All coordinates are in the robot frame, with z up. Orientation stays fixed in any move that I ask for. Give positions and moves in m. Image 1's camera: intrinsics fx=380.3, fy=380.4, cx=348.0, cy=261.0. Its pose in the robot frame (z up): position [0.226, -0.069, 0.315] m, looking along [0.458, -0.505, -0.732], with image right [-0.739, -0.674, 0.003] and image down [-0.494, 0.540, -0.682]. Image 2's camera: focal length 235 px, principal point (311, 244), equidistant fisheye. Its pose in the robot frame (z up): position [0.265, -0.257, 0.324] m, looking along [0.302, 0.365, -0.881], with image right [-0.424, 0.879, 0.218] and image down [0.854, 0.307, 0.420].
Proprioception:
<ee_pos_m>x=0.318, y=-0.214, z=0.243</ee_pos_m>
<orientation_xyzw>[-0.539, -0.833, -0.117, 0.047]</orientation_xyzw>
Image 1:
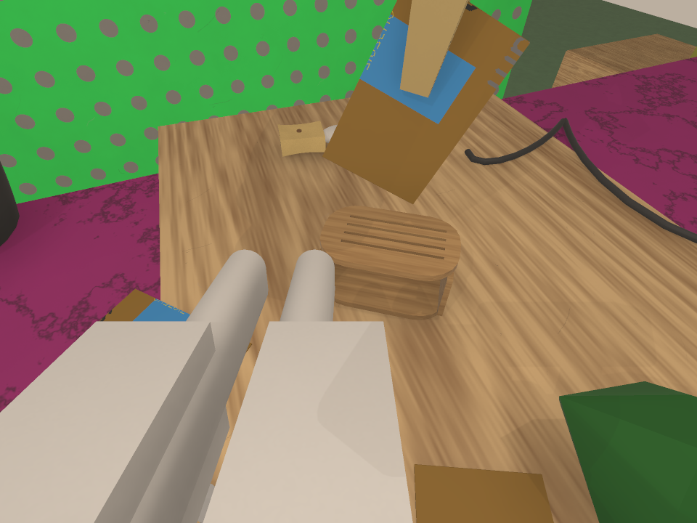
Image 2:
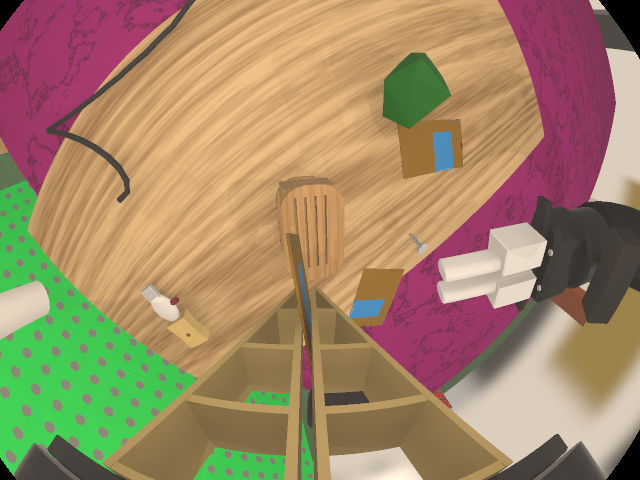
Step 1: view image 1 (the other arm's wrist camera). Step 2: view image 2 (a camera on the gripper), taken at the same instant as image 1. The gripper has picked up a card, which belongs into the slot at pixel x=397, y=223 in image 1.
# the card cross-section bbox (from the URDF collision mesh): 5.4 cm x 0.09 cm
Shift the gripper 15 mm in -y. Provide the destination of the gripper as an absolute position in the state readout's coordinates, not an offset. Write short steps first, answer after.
Now at x=0.318, y=-0.214, z=0.243
Move by x=0.000, y=-0.015, z=0.000
x: 0.318 + 0.000 = 0.318
y: -0.214 - 0.015 = -0.229
z: 0.243 + 0.000 = 0.243
Final answer: x=0.318, y=-0.229, z=0.243
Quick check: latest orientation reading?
[-0.539, -0.833, -0.117, 0.047]
